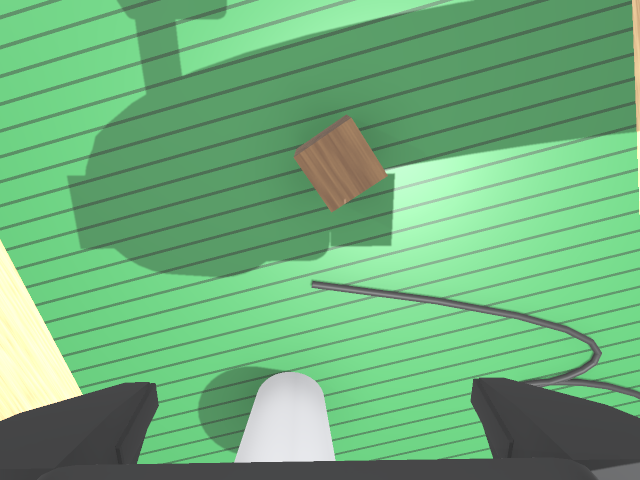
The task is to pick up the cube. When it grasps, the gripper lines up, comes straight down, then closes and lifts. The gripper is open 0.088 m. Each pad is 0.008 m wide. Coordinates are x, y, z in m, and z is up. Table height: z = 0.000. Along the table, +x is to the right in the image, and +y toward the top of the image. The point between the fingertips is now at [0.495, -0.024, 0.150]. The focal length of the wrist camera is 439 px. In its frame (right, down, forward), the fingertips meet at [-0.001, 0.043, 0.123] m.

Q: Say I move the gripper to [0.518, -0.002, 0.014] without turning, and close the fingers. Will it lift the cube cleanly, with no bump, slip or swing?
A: No

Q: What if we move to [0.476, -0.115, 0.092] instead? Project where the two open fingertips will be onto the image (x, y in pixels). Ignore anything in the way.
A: [180, 475] and [366, 472]

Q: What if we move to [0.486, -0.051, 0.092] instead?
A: [188, 358] and [395, 355]

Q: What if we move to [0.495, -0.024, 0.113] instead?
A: [192, 326] and [436, 323]

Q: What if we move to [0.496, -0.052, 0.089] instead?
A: [213, 356] and [416, 353]

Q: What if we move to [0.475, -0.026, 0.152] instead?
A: [82, 405] and [401, 400]

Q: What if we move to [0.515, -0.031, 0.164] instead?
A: [218, 452] and [562, 447]

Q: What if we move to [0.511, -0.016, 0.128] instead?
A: [226, 326] and [498, 323]
